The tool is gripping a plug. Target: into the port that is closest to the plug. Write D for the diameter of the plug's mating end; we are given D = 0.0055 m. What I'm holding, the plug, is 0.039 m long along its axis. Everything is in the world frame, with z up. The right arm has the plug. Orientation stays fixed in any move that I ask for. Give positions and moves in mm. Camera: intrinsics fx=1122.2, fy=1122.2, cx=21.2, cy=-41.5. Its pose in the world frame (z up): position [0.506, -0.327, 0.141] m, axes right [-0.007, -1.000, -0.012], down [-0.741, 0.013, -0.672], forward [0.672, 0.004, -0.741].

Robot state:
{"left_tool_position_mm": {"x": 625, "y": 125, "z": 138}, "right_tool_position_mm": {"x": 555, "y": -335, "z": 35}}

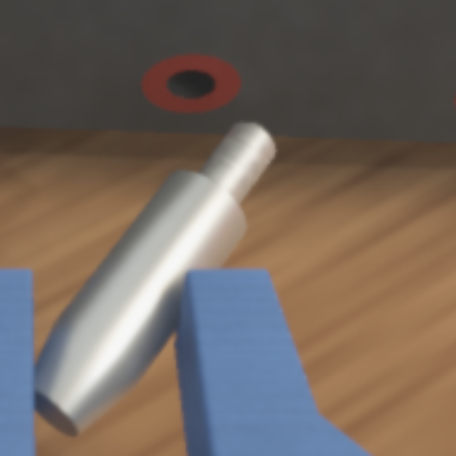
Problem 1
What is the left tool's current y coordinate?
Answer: 125
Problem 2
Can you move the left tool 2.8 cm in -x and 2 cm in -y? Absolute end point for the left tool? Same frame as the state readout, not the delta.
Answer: {"x": 597, "y": 105, "z": 138}
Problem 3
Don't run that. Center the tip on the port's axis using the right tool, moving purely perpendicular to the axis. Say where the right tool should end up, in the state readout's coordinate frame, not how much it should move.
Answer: {"x": 555, "y": -328, "z": 31}
